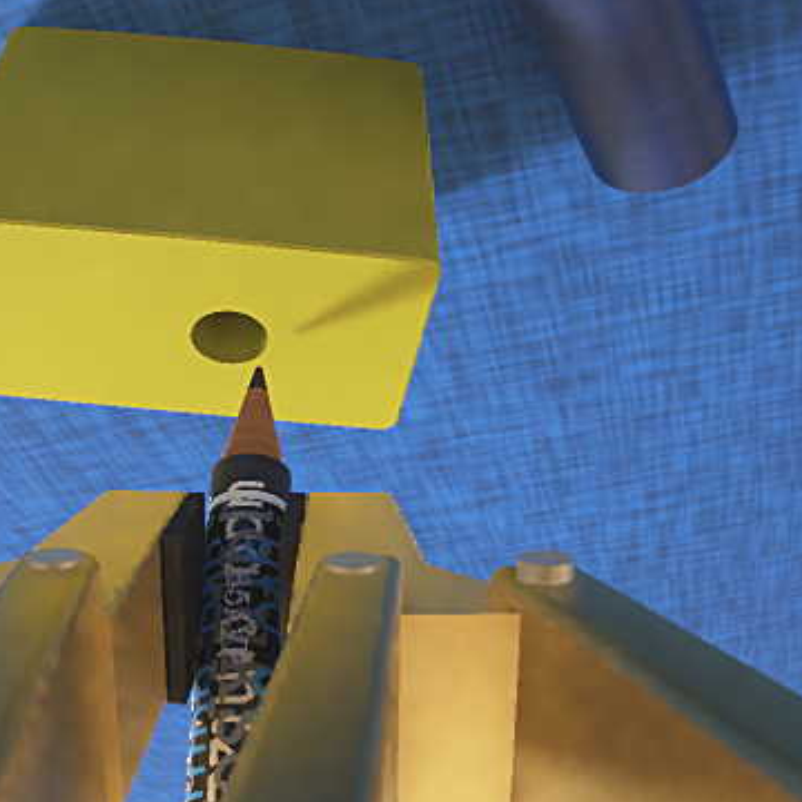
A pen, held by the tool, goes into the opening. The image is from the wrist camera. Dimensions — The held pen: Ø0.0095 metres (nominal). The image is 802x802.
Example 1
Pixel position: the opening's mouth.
(229, 338)

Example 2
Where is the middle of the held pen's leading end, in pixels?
(259, 368)

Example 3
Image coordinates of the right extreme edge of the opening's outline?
(268, 341)

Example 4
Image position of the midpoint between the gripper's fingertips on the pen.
(248, 566)

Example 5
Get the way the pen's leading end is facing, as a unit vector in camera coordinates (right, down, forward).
[0.00, -0.78, 0.63]

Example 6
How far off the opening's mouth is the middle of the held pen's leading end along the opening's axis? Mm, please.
3.5 mm

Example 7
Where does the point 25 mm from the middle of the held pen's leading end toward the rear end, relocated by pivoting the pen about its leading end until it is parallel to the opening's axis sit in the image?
(248, 535)

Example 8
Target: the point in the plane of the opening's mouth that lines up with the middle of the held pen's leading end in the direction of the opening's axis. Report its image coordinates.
(260, 348)

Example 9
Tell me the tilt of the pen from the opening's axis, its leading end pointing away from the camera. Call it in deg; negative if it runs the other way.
0

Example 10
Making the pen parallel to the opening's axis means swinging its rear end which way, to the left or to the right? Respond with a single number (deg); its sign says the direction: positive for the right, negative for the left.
0

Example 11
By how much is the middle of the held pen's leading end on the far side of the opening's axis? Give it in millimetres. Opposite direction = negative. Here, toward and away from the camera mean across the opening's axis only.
1.5

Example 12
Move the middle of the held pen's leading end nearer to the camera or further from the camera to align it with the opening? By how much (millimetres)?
1.5 mm nearer

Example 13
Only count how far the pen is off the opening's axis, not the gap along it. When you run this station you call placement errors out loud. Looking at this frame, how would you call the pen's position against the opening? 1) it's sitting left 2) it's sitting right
2
